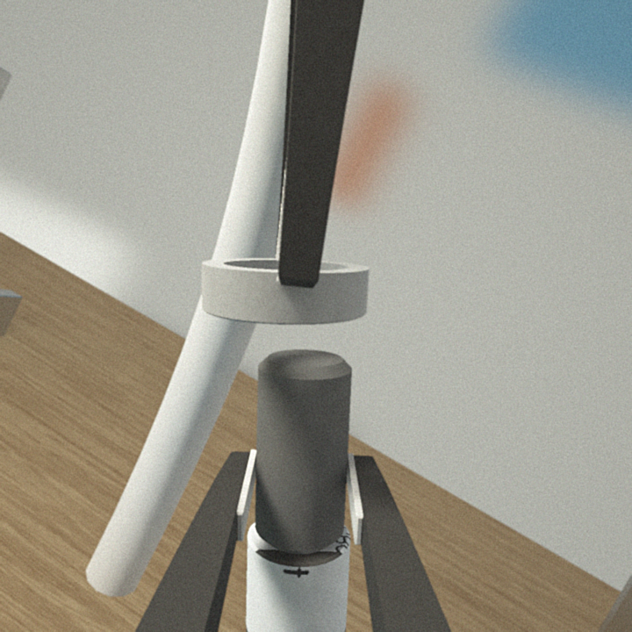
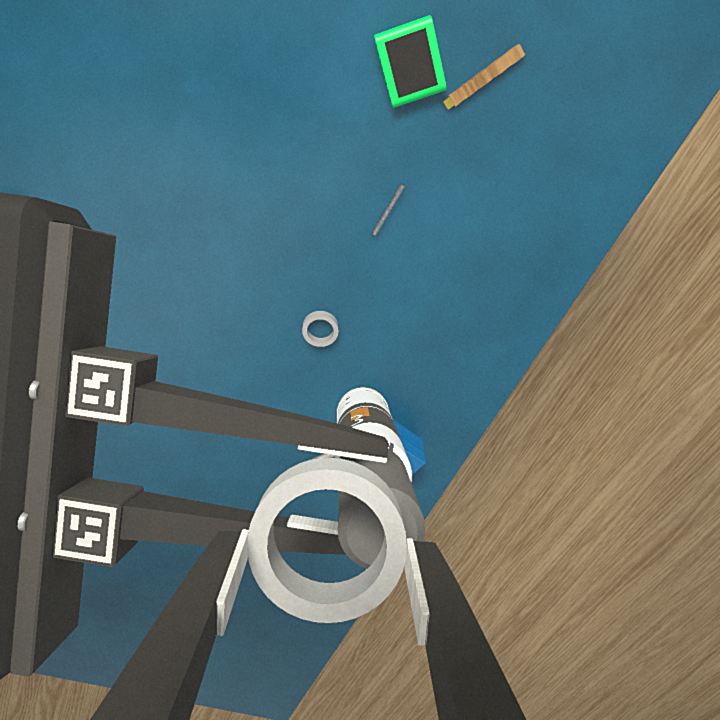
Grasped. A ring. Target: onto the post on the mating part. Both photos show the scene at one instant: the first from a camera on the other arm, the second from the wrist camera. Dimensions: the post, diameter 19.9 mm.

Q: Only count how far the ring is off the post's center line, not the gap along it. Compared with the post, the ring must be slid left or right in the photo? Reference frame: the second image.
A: Right
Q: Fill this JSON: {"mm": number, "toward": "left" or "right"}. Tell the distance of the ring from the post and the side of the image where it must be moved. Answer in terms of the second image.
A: {"mm": 11.2, "toward": "right"}
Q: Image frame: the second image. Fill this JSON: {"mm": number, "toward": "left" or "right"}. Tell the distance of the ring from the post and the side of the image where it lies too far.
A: {"mm": 11.2, "toward": "left"}
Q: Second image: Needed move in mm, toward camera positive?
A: -6.4 mm
